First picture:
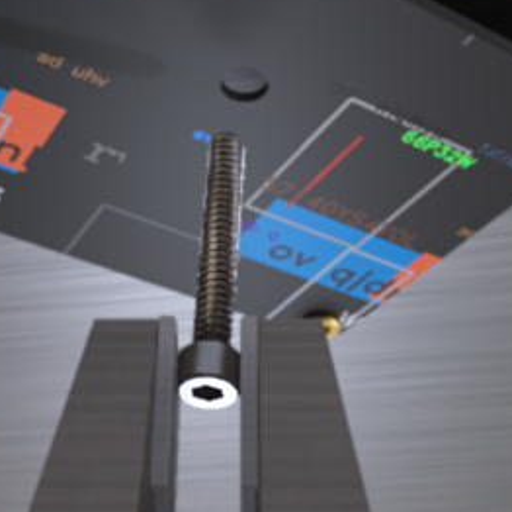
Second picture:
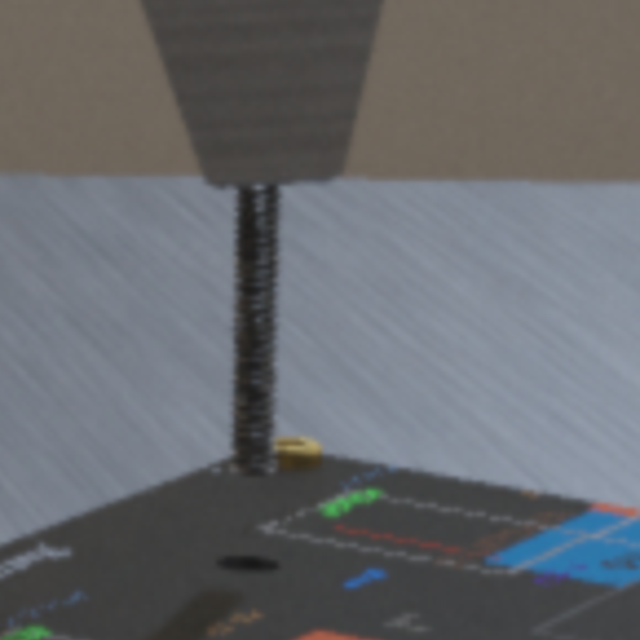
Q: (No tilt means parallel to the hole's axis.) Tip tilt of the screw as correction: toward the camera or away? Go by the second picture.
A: As correction, the tip should be tilted 2° toward the camera.
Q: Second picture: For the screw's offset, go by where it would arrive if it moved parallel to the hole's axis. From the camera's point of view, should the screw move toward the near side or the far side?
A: Toward the far side.
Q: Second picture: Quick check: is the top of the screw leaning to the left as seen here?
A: Yes.
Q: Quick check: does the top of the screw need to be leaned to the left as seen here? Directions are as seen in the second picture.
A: No.
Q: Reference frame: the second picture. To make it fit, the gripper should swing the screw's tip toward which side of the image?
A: Left
